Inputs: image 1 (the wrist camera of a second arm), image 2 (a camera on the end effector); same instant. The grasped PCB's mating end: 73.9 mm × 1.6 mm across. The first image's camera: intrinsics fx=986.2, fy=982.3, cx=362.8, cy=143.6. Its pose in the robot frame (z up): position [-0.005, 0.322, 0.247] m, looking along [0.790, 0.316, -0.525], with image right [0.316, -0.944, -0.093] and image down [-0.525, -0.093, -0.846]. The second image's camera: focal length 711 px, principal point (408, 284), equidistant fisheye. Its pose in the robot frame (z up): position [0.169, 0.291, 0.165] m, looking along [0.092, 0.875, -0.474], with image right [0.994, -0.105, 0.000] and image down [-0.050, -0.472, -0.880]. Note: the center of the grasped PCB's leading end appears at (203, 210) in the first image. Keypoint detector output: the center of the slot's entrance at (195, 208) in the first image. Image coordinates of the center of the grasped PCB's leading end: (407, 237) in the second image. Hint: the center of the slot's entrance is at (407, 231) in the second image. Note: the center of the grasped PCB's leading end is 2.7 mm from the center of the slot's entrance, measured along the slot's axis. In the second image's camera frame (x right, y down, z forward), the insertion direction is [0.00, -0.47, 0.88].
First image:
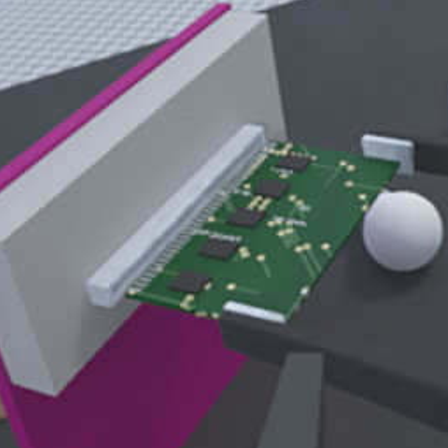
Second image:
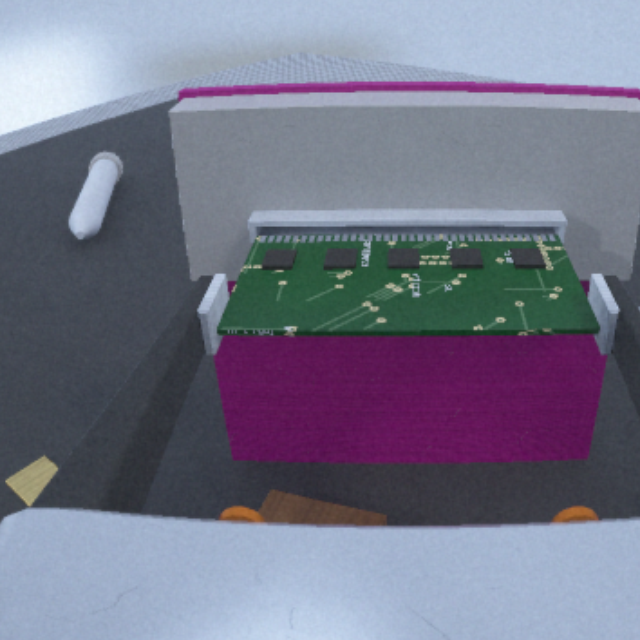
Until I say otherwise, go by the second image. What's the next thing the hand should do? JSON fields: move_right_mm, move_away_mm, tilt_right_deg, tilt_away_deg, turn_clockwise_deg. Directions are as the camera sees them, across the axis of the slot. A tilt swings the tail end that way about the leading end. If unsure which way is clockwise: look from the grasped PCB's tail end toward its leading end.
{"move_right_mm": 0.0, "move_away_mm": -0.2, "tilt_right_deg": 0, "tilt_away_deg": 0, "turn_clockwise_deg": 0}
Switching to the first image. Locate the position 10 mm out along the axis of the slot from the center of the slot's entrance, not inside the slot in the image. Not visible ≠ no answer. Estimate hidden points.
(226, 214)
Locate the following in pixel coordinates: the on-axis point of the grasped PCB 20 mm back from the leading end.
(267, 223)
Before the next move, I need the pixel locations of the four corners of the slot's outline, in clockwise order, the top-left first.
(261, 134), (262, 143), (114, 298), (111, 288)
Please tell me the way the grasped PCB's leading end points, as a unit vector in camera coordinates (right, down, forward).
[-0.91, -0.14, 0.39]
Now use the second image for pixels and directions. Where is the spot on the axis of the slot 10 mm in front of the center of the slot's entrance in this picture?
(407, 249)
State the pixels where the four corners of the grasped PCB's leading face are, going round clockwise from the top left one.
(262, 235), (551, 234), (551, 240), (263, 241)
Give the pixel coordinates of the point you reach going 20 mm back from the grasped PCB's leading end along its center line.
(408, 275)
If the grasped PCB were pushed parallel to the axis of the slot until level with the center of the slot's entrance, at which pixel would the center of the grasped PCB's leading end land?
(407, 232)
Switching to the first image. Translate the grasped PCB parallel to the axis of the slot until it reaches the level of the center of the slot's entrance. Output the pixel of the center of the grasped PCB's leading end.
(195, 209)
